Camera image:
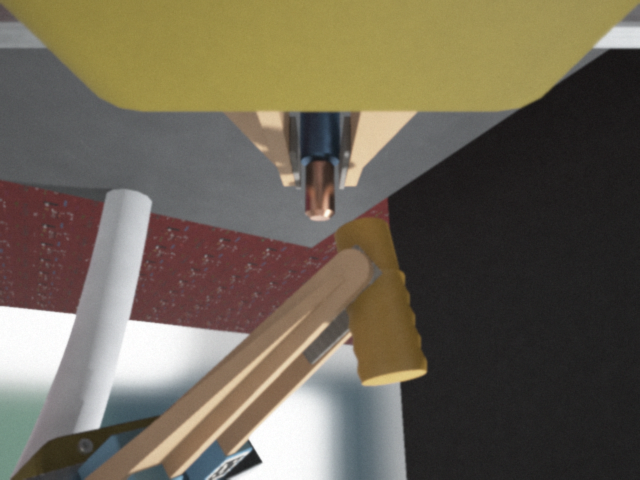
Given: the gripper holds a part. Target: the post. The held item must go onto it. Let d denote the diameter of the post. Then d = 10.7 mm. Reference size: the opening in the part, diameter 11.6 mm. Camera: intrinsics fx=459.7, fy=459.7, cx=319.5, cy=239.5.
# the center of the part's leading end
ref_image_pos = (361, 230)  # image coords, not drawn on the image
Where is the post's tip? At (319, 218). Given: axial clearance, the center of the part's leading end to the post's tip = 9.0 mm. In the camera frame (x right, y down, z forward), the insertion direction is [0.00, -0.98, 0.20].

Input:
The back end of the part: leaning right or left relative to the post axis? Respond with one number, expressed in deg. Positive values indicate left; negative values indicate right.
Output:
-10

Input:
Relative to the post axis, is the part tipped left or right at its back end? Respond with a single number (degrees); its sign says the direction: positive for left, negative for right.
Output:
-10

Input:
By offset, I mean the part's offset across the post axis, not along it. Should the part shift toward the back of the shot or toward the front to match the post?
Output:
Toward the back

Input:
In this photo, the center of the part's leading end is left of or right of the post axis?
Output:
Right

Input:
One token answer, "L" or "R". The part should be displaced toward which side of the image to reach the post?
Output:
L

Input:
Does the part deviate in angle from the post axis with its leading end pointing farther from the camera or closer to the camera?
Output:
Farther

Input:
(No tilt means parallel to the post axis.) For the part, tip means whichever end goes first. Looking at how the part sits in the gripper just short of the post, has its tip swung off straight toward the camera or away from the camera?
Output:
Its tip has swung 14° away from the camera.
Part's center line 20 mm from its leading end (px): (374, 290)
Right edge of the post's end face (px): (329, 218)
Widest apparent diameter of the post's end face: 20 px
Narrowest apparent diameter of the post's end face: 5 px
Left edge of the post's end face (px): (310, 218)
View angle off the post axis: 76 deg
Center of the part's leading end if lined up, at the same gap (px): (319, 242)
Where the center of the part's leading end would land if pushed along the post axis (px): (360, 202)
